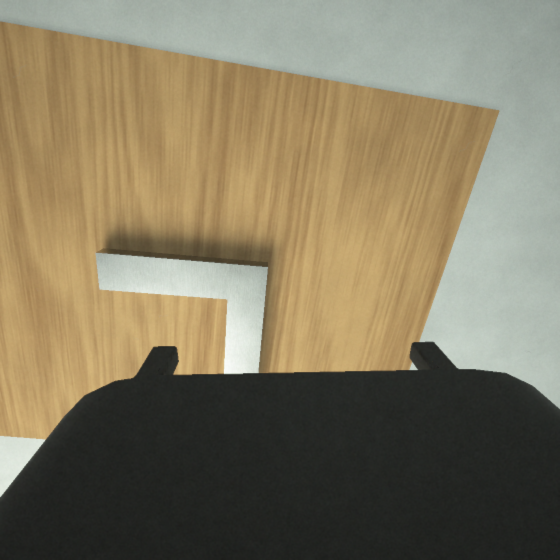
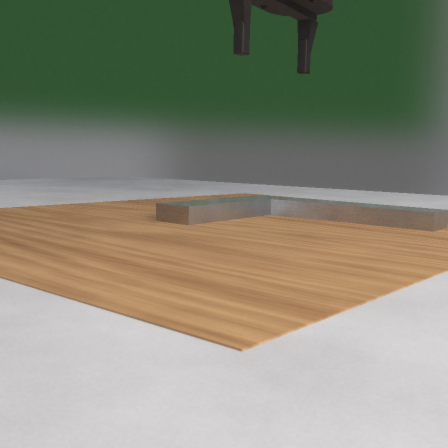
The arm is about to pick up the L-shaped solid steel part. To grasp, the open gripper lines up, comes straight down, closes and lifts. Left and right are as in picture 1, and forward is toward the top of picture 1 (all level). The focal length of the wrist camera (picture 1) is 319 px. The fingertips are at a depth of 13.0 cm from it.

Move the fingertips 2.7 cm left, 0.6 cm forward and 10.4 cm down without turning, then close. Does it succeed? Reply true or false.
false

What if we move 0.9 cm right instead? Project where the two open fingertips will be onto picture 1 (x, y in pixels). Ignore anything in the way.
(200, 353) and (431, 349)

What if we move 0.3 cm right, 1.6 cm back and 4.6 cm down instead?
(209, 330) and (378, 327)

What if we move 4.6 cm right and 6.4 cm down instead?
(285, 291) and (442, 289)

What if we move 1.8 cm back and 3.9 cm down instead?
(201, 341) and (375, 339)

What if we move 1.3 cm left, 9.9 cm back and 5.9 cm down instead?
(198, 426) and (335, 423)

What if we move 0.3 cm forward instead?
(177, 347) and (410, 343)

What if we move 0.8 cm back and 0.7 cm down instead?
(184, 360) and (400, 356)
